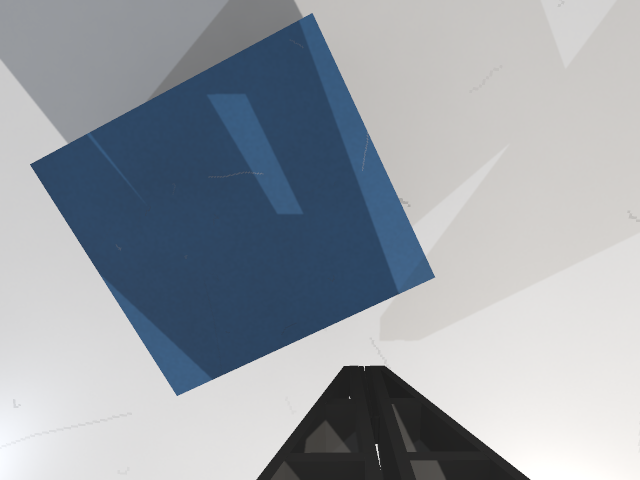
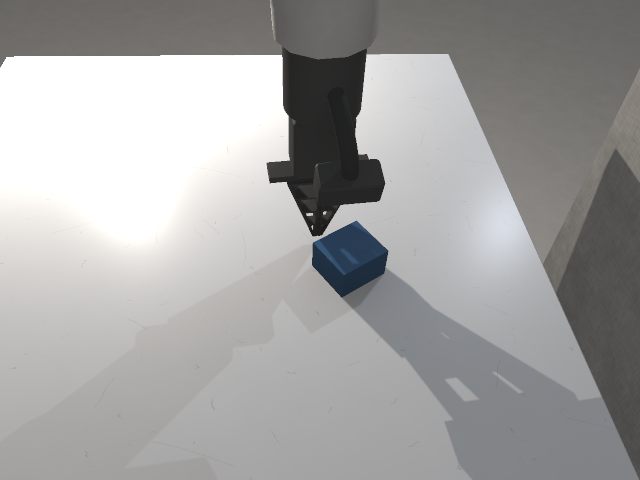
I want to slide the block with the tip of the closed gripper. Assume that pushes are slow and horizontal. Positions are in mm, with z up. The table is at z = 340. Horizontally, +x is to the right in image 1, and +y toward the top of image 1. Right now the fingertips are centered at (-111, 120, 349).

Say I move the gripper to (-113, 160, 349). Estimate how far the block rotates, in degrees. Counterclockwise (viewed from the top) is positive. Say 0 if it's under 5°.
25
